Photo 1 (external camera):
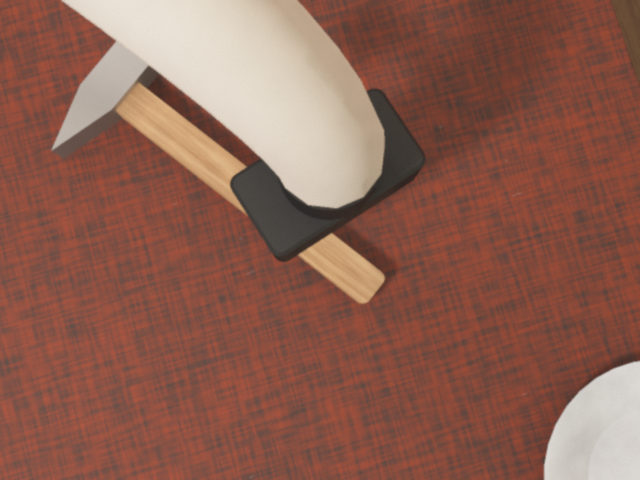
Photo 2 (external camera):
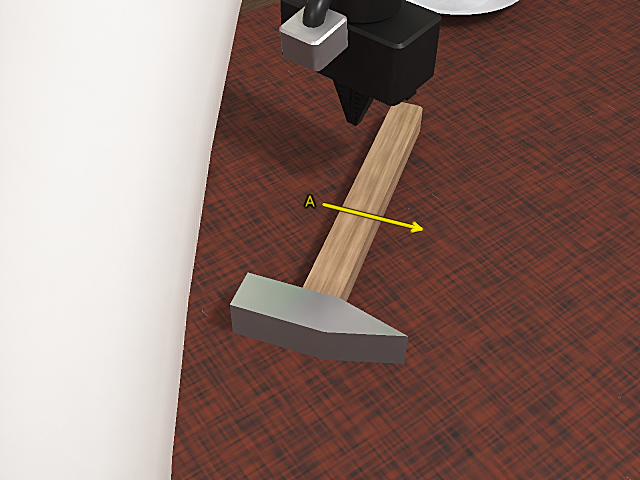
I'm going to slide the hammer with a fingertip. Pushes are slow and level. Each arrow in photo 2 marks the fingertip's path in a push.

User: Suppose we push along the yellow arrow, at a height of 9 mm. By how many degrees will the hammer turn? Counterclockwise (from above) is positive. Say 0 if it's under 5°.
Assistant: -32
